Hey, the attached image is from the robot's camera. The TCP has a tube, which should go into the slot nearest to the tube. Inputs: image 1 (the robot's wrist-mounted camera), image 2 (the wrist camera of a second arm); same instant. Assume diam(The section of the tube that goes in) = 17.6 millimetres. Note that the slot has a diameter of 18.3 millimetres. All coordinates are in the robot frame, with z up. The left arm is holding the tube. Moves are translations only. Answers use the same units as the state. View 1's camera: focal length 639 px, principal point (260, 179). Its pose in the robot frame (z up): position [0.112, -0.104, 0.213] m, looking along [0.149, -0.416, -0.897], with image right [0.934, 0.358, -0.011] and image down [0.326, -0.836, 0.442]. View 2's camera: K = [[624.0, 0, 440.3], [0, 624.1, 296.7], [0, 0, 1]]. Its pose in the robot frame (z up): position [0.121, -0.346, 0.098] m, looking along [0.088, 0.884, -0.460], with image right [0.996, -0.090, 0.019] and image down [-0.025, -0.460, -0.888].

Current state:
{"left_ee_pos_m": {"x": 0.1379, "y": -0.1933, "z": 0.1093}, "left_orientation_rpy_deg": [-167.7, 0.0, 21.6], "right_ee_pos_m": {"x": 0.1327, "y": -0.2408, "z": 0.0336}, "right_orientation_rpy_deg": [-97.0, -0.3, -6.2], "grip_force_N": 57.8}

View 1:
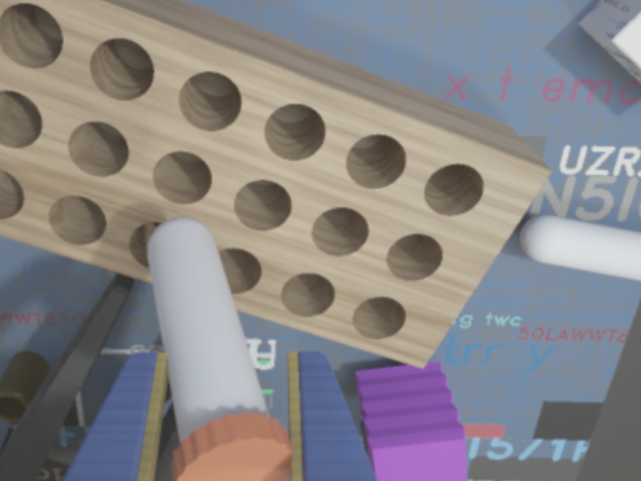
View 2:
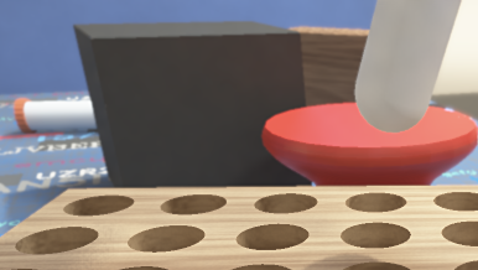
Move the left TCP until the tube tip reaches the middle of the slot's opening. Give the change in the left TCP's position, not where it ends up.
{"x": -0.0024, "y": 0.0013, "z": -0.0275}

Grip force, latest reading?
57.8 N

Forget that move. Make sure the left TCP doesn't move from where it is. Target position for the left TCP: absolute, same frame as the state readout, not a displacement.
{"x": 0.1379, "y": -0.1933, "z": 0.1093}
